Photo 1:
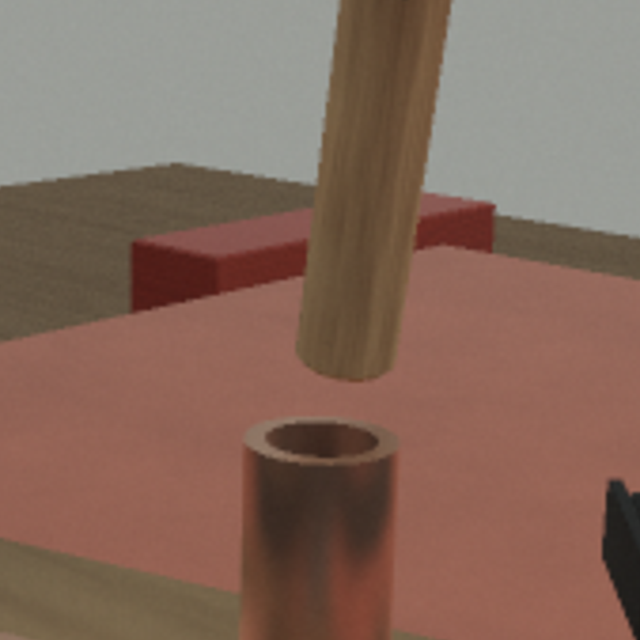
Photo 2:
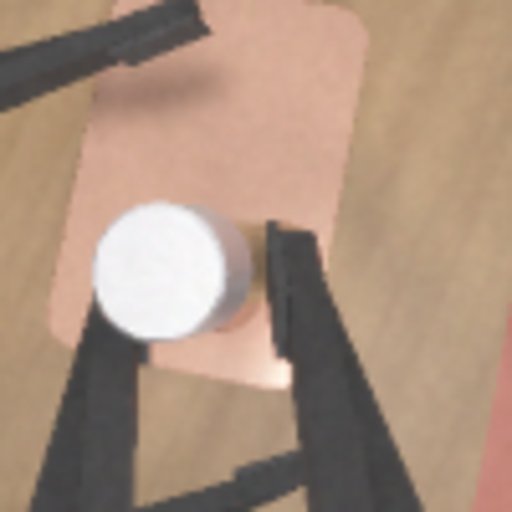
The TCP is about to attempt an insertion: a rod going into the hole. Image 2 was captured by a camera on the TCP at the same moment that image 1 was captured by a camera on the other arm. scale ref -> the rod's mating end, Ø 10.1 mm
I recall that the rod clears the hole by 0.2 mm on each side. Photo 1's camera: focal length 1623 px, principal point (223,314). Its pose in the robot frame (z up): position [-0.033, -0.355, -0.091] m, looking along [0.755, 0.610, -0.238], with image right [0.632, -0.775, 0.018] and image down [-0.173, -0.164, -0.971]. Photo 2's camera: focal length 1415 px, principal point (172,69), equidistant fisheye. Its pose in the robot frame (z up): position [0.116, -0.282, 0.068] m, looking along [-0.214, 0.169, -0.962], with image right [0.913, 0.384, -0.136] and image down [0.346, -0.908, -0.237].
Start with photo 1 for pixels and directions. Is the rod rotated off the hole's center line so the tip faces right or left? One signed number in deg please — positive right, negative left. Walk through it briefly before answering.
Tip at (344,363)
30 mm back along its center line: (385,71)
If it were straight, that would be at (355,60)
The difference has a component of 29.4 px right
At about 10.65 px/mm, that's 29.4 / 10.65 = 2.8 mm
Its back end leans asin(2.8 / 30) = 5° that way, so its tip points left
Answer: -5
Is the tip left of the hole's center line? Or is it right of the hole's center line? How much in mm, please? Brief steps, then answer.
Tip at (344,363), hole at (321,439)
Gap along the axis ≈ 3.6 mm
Pushed straight in, it lands at (343,397)
Its miss has a component of 19.9 px right
Scale that way ≈ 10.38 px/mm
Offset = 19.9 / 10.38 = 1.9 mm
Answer: right, 1.9 mm
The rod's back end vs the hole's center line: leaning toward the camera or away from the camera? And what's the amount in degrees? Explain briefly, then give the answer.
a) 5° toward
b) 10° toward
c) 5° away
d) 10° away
If it were straight, the rod would be seen about 75° from end-on
It's seen about 65° from end-on
Its back end leans 75 - 65 = 10° toward the camera, so its tip points away from the camera
Answer: b
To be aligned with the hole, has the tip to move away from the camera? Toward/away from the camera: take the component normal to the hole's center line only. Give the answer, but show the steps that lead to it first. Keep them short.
Tip at (344,363), hole at (321,439)
Gap along the axis ≈ 3.6 mm
Pushed straight in, it lands at (343,397)
Its miss has a component of 42.7 px away from the camera
Scale that way ≈ 3.09 px/mm
Offset = 42.7 / 3.09 = 13.8 mm
Answer: no
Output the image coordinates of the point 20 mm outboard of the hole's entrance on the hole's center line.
(329,226)
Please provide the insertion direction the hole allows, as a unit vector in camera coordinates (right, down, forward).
[-0.02, 0.97, 0.24]
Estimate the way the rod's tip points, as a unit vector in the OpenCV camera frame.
[-0.10, 0.91, 0.40]
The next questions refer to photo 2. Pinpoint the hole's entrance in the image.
(194,269)
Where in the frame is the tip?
(287,258)
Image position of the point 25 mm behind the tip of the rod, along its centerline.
(249,263)
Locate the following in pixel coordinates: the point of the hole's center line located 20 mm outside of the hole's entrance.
(176,255)
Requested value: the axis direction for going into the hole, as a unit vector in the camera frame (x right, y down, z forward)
[0.14, 0.24, 0.96]
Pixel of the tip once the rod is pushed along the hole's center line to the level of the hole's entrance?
(289,261)
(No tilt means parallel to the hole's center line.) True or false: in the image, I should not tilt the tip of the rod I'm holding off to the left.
False
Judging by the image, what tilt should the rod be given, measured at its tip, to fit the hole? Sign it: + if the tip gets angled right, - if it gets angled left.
-8°
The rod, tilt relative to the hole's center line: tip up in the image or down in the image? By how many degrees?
up, 7°
